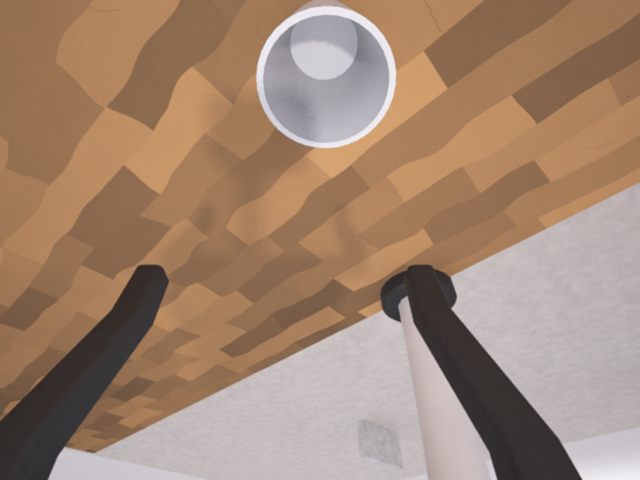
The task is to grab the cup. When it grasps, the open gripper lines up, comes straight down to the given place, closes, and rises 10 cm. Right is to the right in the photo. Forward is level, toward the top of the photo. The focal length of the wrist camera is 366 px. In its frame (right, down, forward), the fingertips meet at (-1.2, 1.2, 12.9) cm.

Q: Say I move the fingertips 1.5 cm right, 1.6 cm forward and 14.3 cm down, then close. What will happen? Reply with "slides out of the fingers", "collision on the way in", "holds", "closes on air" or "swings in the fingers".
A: holds
